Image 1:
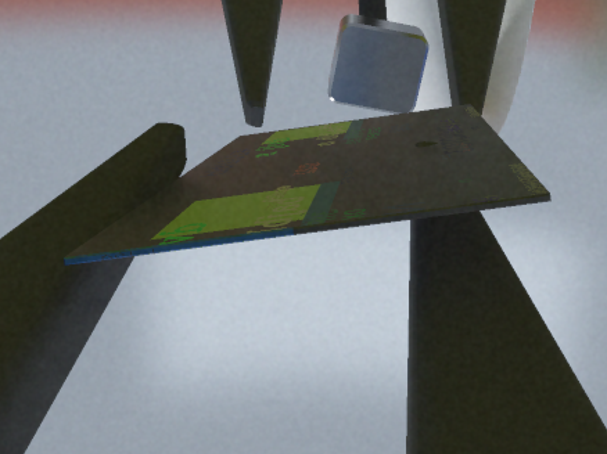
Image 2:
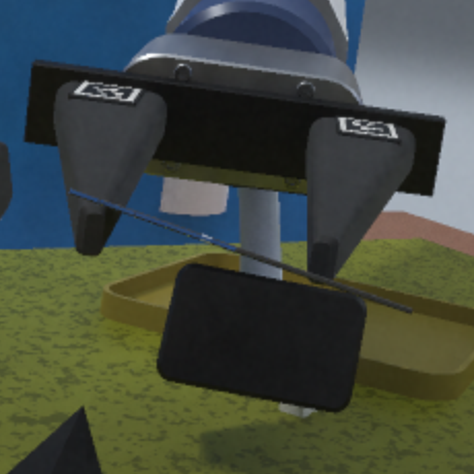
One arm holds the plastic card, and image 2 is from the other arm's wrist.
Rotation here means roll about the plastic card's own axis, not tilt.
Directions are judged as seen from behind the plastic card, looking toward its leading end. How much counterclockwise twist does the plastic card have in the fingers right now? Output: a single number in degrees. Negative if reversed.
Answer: 12.0
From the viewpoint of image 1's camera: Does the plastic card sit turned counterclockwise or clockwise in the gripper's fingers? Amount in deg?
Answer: 12.0° counterclockwise
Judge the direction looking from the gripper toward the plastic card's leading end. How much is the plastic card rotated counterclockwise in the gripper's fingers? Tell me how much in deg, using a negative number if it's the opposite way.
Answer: 12.0
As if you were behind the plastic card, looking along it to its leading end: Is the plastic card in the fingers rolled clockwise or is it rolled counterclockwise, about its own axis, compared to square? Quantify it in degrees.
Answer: 12.0° counterclockwise
